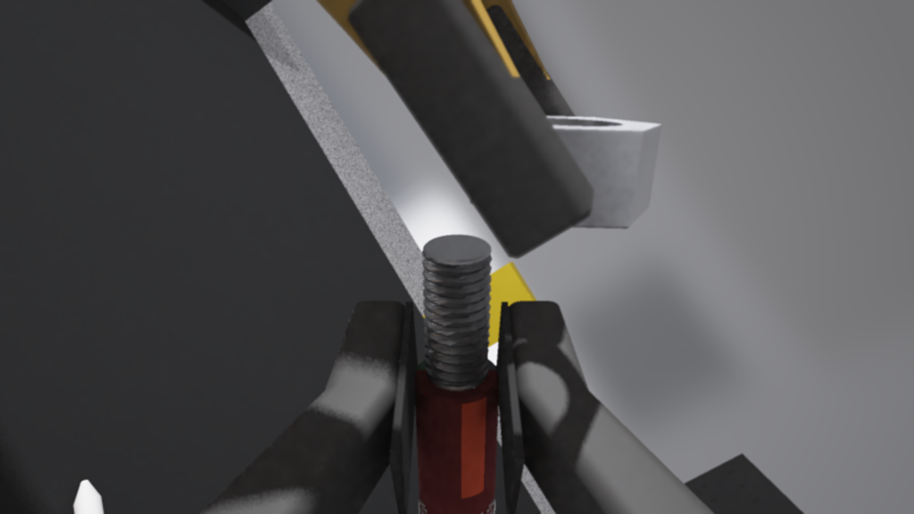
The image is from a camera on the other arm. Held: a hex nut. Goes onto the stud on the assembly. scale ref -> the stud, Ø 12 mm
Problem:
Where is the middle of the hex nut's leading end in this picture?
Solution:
[559, 206]
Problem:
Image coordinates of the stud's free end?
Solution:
[457, 246]
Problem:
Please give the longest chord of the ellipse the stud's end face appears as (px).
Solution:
69 px
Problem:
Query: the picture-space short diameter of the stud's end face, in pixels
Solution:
27 px
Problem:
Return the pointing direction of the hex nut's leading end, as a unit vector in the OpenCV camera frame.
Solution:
[-0.03, 0.94, 0.33]
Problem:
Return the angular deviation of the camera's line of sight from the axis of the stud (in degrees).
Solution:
67°
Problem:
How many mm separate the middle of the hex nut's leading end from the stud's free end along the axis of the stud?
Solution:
13.2 mm
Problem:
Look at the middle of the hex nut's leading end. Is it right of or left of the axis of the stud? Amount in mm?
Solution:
right, 14.3 mm
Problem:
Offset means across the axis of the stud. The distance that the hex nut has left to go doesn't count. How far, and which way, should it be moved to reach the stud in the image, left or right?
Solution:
14.3 mm left
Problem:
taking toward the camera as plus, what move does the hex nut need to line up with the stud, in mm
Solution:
-16.9 mm
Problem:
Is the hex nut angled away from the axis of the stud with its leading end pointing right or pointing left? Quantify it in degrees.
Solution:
left, 1°
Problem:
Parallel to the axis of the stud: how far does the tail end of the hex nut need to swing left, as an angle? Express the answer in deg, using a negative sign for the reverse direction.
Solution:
1
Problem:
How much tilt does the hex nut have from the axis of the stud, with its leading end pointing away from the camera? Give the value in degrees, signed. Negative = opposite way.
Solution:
-5
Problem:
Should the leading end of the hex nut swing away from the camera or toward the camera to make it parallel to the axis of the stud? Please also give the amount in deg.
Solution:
away, 5°
